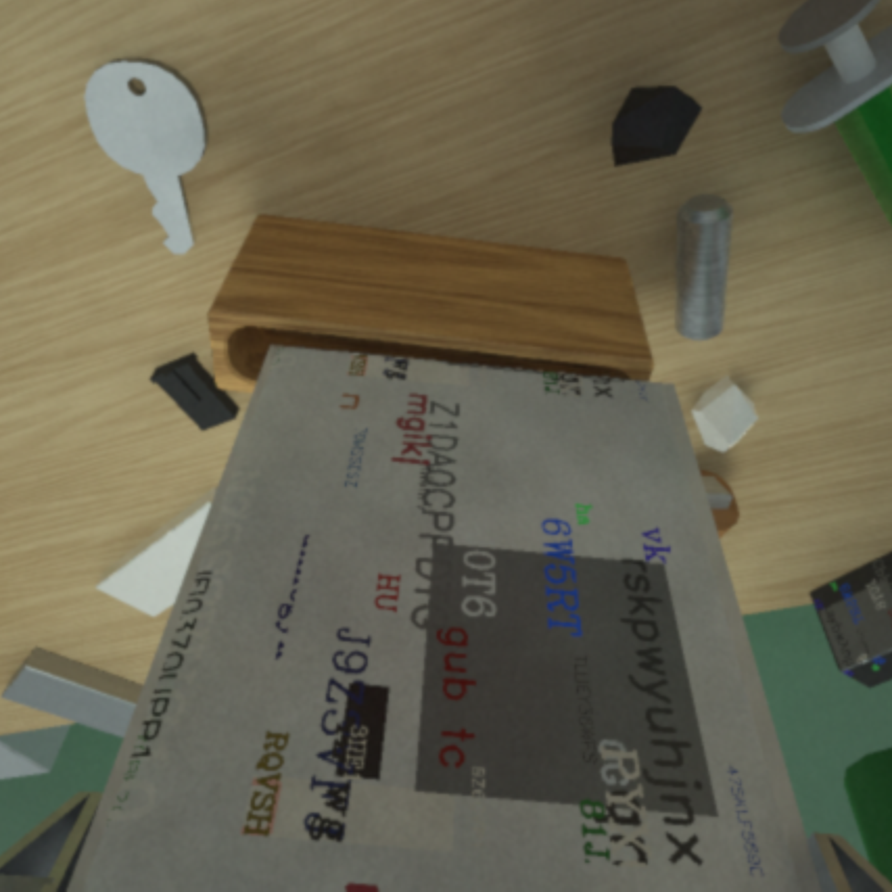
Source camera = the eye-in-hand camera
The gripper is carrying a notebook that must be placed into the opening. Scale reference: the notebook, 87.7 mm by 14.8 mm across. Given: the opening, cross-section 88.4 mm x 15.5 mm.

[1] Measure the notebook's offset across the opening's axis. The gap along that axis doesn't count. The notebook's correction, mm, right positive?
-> -8.7 mm
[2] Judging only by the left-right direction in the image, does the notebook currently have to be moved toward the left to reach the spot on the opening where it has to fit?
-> Yes
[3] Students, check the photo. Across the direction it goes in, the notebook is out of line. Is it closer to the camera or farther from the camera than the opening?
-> Farther
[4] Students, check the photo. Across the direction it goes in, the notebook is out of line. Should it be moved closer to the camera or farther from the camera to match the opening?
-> Closer
